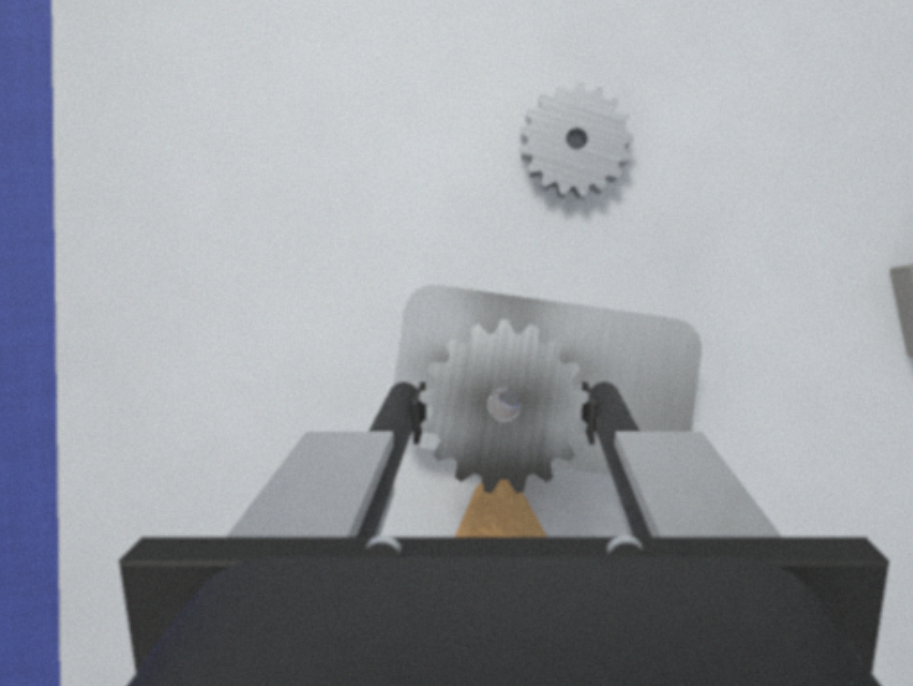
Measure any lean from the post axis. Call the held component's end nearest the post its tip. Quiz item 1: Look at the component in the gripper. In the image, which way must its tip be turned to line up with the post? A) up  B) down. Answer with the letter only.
A

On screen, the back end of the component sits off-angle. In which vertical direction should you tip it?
Down

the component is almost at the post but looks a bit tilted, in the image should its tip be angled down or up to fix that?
its tip should be angled up.

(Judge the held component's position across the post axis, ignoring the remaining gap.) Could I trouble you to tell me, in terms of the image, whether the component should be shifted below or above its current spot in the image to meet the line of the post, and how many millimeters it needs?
Below, 1 mm

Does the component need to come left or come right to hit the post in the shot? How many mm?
Right, 2 mm

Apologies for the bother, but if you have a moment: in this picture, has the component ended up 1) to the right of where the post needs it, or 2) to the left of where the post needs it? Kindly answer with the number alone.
2

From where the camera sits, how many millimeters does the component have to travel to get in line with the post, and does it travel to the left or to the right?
2 mm, to the right
